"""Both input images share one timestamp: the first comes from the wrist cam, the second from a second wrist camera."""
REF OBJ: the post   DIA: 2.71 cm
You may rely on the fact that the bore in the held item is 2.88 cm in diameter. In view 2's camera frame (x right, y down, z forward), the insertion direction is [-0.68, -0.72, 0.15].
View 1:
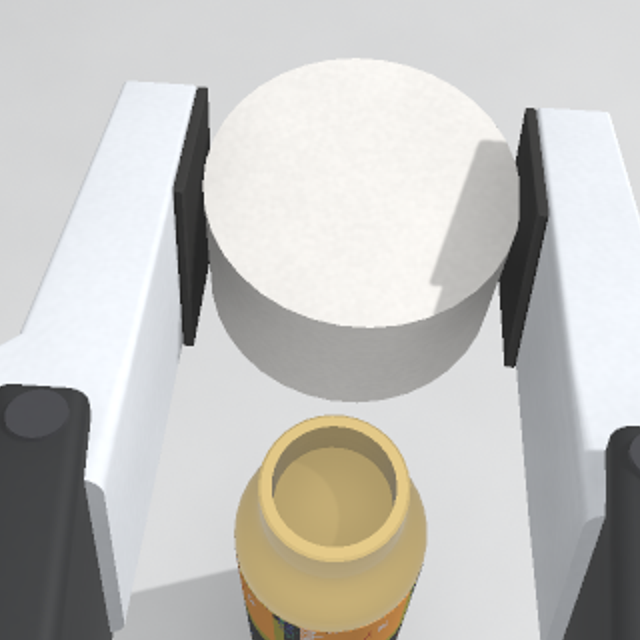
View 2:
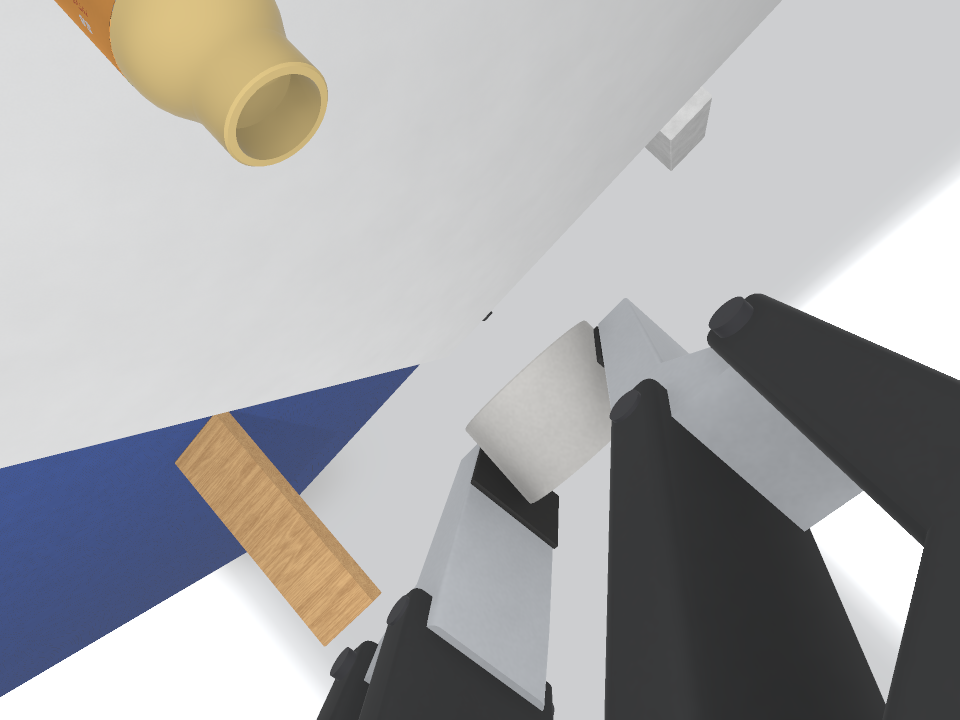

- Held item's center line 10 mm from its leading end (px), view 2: (558, 412)
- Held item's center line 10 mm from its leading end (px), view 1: (356, 230)
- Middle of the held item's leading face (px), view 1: (351, 273)
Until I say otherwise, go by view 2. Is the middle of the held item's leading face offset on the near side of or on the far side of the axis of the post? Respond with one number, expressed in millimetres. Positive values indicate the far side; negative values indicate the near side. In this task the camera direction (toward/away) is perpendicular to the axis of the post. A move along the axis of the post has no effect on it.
-0.3
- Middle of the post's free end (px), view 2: (280, 119)
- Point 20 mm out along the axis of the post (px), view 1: (337, 445)
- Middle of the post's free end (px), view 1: (334, 485)
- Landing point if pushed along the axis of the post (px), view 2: (279, 119)
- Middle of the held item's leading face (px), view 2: (525, 375)
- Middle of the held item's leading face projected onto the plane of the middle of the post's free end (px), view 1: (334, 487)
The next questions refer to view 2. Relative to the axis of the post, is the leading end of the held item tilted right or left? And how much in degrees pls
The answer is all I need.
1 deg right
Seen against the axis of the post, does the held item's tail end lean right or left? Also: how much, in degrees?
1 deg left
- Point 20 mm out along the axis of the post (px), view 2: (338, 179)
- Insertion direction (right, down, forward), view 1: [-0.02, 0.47, 0.88]
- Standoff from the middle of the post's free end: 79.0 mm
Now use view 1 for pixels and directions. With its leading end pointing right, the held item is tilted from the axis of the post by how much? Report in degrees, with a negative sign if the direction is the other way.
-1
